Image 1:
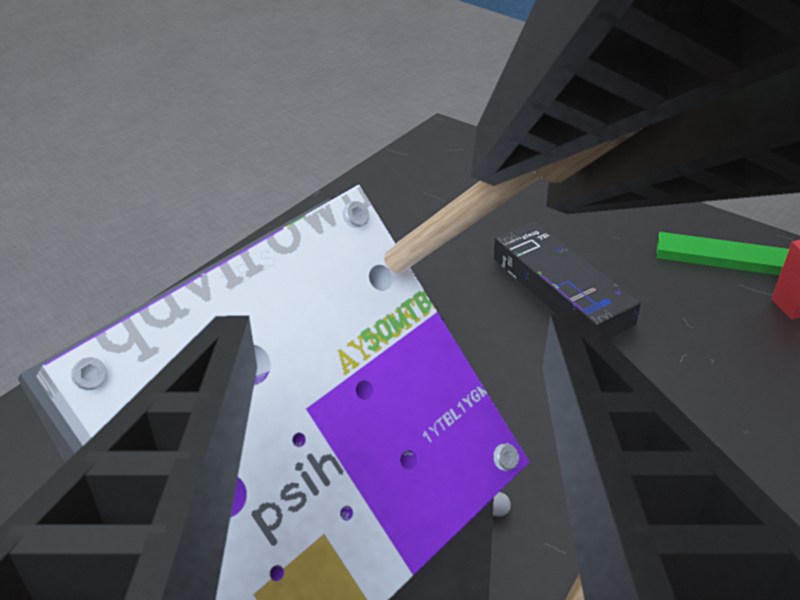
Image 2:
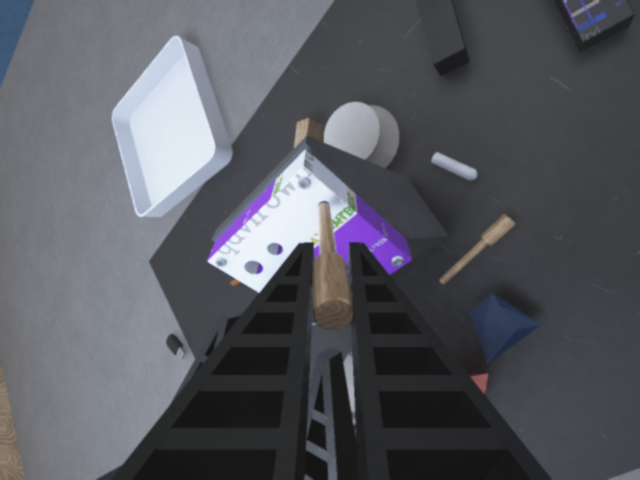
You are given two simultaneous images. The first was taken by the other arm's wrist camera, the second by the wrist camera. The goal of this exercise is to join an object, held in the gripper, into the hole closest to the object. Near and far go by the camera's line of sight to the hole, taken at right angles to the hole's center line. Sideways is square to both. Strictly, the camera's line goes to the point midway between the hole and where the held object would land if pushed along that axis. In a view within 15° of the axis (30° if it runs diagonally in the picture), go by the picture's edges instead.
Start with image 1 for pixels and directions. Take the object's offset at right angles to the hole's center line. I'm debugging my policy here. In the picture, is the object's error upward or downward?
Upward
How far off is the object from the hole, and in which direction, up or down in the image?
1.9 mm up
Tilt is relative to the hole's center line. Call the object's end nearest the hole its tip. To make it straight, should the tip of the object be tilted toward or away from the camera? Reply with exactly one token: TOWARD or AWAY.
AWAY
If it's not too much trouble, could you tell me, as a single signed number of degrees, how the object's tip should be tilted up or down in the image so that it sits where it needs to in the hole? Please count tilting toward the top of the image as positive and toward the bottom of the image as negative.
+6°
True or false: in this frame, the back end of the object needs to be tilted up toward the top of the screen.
False
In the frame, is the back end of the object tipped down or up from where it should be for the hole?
up
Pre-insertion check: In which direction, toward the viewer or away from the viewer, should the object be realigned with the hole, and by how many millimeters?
Toward the viewer, 1.6 mm
